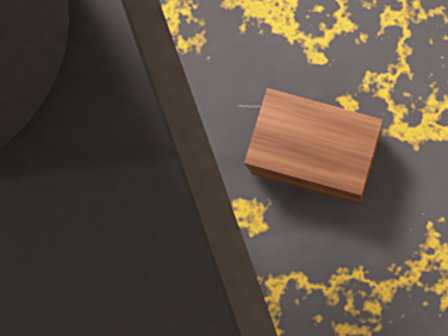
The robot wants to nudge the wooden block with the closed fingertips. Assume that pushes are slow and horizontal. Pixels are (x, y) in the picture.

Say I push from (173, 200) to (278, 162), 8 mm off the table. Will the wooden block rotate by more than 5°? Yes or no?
No
